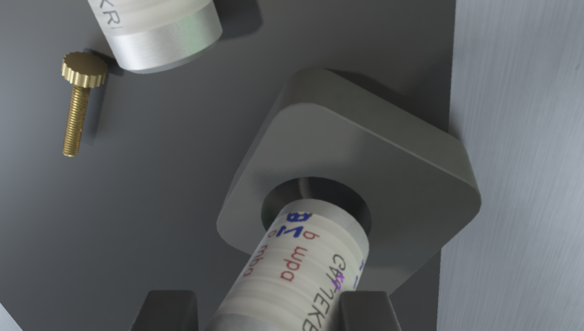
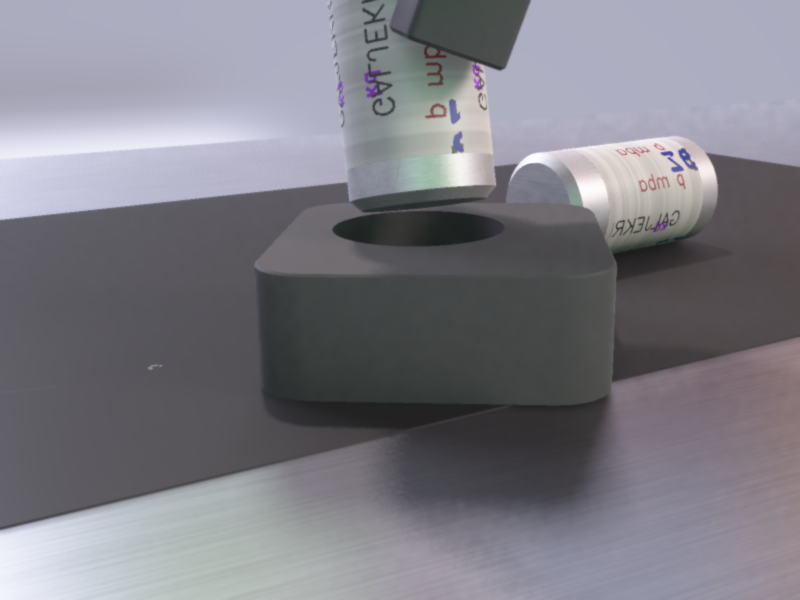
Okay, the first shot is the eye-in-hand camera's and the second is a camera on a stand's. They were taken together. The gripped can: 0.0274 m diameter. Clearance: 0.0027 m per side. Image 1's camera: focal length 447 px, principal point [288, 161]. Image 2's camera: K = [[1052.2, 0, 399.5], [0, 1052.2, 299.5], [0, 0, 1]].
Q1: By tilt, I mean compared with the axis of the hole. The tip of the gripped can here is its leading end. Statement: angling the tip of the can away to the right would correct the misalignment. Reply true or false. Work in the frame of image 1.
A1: false
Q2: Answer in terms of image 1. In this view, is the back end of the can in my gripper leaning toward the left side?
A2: Yes
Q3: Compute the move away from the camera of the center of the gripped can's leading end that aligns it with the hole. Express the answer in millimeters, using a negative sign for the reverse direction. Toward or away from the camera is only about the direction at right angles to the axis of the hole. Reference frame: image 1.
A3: +0.2
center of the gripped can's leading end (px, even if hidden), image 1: [323, 232]
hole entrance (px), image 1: [315, 220]
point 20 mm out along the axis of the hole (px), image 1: [308, 273]
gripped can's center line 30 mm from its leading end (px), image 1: [281, 317]
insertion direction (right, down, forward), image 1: [0.14, -0.58, 0.80]
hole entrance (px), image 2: [418, 227]
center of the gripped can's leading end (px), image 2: [423, 205]
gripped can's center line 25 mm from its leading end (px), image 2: [409, 70]
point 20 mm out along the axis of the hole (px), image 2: [417, 121]
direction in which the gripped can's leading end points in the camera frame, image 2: [0.11, 0.99, 0.04]
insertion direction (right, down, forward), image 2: [0.02, 0.96, 0.27]
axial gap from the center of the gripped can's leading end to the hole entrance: 4.8 mm
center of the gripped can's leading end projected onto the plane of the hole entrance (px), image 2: [424, 230]
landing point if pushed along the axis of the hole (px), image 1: [324, 221]
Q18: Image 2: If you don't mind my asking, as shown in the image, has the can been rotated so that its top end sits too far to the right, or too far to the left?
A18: Its top end sits 5° too far to the left.
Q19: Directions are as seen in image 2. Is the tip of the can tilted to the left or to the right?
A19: The tip is tilted to the right.
